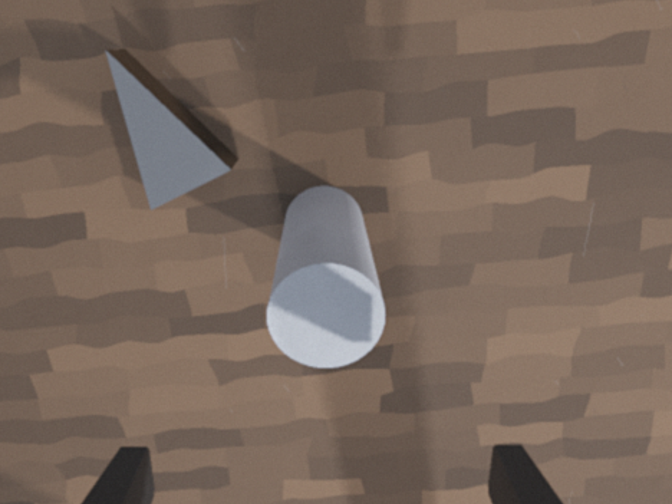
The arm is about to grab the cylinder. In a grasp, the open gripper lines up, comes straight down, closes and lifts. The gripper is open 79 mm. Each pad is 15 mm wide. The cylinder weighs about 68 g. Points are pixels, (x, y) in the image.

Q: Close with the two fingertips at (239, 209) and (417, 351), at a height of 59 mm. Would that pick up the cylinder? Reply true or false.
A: true
